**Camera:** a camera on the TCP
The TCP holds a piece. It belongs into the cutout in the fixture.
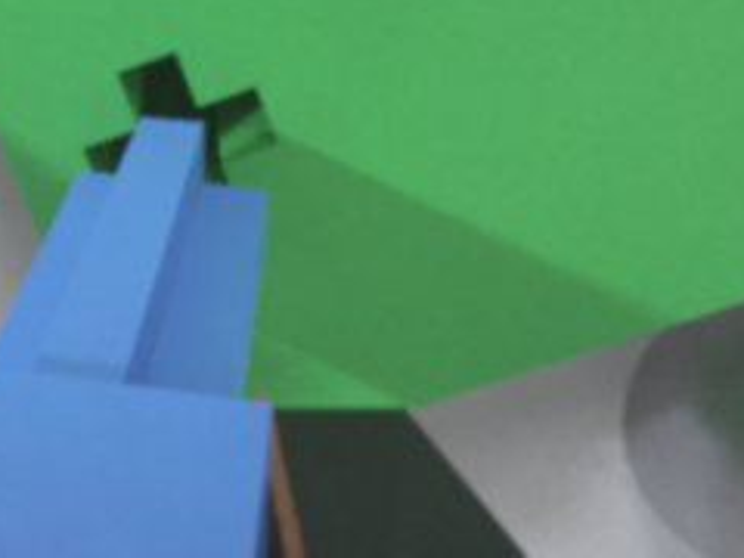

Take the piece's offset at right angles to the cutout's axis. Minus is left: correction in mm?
0.6 mm

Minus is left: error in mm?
-0.6 mm

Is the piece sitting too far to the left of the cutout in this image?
Yes

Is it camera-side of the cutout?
No.

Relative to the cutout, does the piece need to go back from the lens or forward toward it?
Forward toward the lens, 3.6 mm.

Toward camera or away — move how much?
3.6 mm toward the camera.

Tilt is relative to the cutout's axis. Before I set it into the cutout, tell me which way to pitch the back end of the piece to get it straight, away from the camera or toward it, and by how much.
Toward the camera by 3.0°

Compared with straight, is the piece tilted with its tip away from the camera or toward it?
It's tilted with its tip toward the camera.

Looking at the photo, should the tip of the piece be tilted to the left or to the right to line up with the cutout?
To the left.

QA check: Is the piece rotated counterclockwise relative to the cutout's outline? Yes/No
No
